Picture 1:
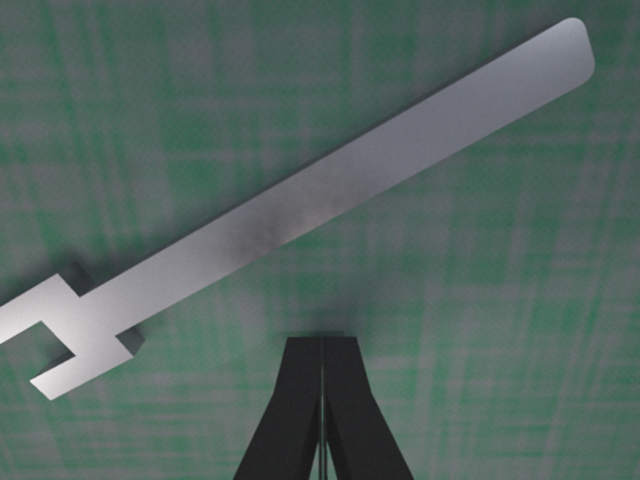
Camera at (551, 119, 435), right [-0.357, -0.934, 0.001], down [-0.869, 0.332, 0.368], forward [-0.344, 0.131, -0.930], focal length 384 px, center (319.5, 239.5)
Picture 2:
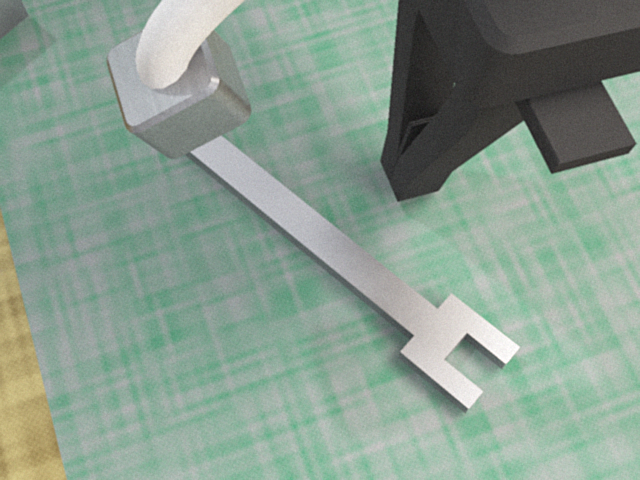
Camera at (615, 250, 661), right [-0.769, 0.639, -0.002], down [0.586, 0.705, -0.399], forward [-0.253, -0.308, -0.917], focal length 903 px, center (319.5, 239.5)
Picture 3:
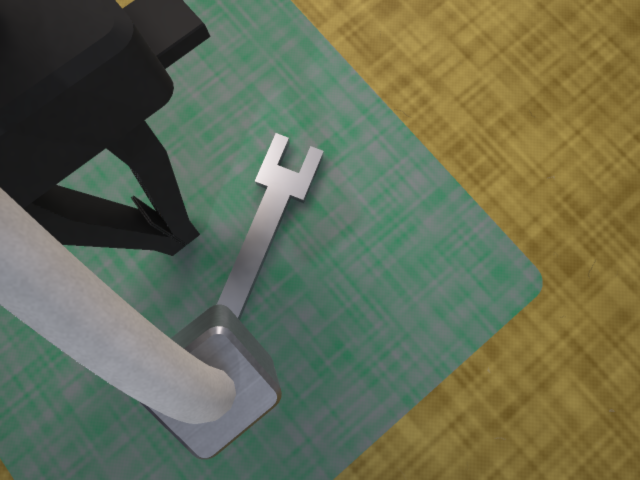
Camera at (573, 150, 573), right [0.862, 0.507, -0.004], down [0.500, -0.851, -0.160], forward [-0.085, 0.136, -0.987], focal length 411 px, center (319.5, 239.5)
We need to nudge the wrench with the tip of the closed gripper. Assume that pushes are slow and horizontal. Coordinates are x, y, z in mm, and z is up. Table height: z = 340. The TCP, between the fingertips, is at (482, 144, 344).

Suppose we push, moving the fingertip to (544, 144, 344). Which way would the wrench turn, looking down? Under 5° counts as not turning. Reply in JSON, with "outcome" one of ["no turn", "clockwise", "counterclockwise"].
{"outcome": "counterclockwise"}
